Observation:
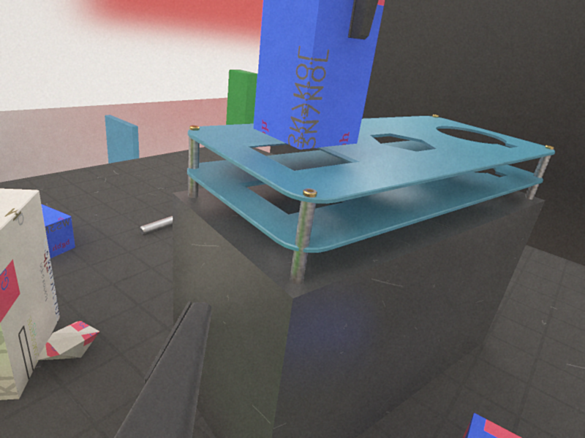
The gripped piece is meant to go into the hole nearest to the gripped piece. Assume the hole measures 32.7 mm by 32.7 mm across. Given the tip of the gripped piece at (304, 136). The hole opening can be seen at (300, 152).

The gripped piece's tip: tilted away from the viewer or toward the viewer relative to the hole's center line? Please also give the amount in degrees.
0 deg

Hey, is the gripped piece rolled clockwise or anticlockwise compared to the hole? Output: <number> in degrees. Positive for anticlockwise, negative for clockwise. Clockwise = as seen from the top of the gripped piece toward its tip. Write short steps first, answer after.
Across its tip, its midline runs from (275, 138) to (331, 134)
Matched to the hole, that would run from (275, 138) to (331, 134)
So it's rolled about 0°
So: 0
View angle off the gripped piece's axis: 77 deg
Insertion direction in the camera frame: [-0.12, 0.89, 0.43]
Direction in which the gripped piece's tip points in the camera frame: [-0.12, 0.90, 0.43]
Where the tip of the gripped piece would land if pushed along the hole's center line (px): (302, 152)
